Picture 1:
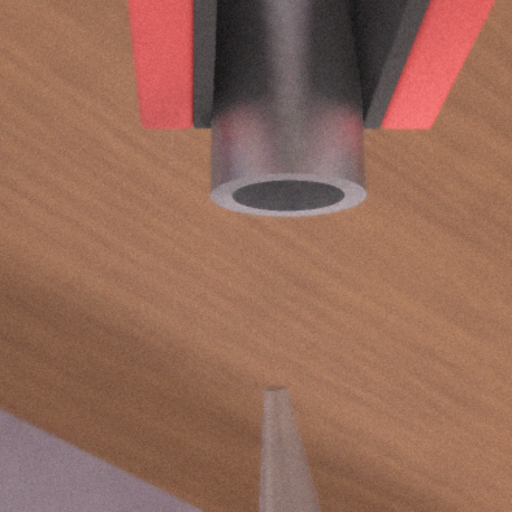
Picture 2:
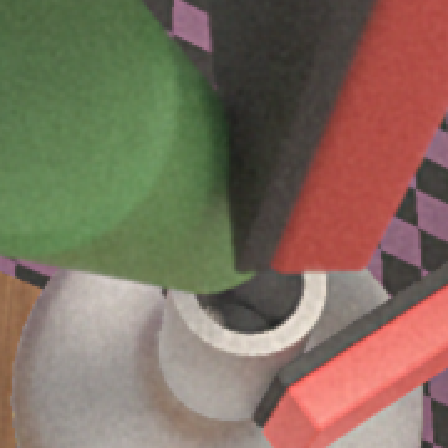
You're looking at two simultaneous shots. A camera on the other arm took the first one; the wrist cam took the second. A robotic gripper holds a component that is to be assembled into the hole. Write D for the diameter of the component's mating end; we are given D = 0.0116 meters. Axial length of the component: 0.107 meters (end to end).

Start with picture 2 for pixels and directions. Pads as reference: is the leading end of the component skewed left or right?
Right
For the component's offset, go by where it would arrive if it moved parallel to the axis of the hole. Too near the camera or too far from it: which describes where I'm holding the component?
Too near the camera.
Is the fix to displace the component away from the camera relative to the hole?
Yes
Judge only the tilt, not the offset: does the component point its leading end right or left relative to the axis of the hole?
Right
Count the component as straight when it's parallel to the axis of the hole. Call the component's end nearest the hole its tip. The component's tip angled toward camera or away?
away
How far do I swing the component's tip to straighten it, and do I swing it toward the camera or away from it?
18°, toward the camera
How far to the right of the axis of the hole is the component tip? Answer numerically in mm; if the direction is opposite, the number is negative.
-2.9
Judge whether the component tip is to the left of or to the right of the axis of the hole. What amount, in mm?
2.9 mm left
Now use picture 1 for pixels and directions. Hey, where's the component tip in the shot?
[275, 388]
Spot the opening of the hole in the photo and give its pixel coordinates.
[288, 196]
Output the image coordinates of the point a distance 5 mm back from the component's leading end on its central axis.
[281, 439]
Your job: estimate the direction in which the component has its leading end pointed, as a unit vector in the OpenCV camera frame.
[-0.11, -0.99, 0.12]
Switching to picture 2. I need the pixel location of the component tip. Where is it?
[232, 226]
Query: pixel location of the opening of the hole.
[248, 280]
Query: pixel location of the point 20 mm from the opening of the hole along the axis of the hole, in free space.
[265, 220]
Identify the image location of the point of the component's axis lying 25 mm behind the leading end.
[205, 210]
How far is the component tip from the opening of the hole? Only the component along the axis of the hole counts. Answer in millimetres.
19.3 mm
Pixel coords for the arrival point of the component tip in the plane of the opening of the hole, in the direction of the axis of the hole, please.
[218, 283]
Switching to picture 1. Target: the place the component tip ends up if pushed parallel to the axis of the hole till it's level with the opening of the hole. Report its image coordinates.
[272, 203]
